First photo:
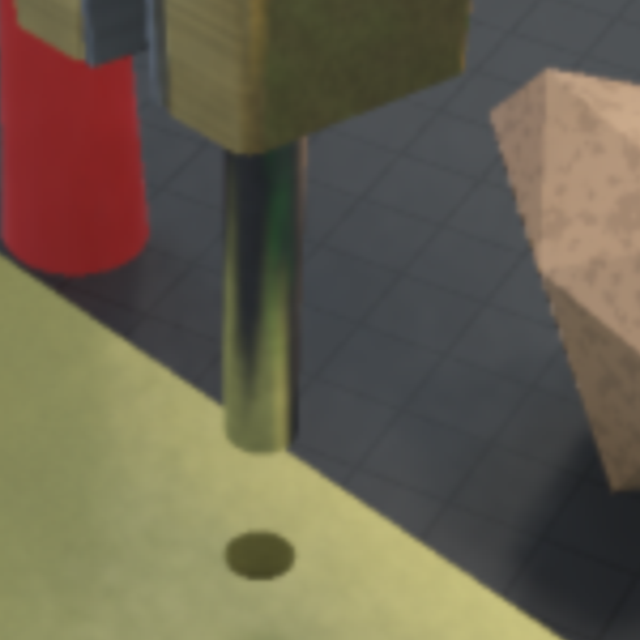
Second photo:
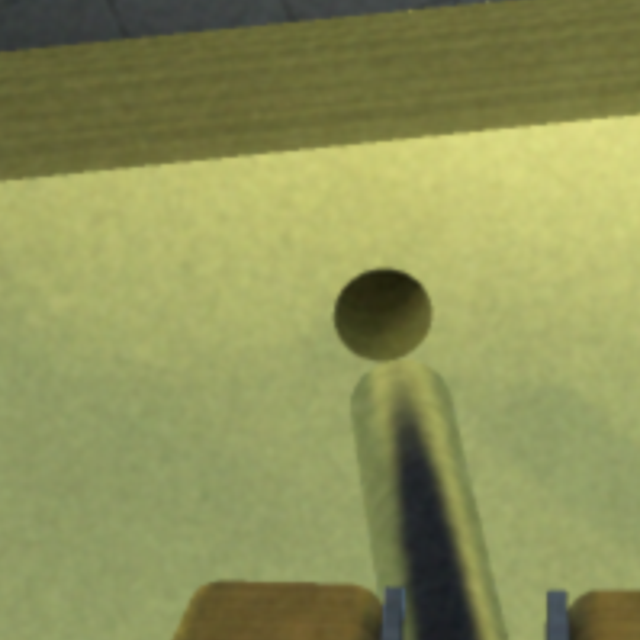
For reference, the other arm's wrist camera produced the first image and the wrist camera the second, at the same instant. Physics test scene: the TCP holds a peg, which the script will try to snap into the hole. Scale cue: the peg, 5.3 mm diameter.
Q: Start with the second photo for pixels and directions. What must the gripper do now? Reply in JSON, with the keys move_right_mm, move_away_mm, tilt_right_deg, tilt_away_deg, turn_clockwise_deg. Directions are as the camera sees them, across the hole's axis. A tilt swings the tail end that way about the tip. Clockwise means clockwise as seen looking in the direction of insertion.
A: {"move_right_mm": 0.0, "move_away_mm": -0.1, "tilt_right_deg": 0, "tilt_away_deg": 0, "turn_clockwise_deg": 0}
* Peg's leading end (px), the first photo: [261, 430]
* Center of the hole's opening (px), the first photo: [259, 555]
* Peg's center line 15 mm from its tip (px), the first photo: [263, 263]
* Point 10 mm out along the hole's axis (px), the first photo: [261, 458]
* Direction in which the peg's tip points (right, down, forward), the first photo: [-0.05, 0.67, 0.74]
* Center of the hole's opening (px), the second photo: [383, 315]
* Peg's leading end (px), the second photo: [401, 407]
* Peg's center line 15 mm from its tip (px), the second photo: [425, 533]
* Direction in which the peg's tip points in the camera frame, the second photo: [-0.09, -0.47, 0.88]
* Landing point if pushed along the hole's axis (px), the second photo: [383, 316]
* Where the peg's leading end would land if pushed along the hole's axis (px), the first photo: [259, 556]
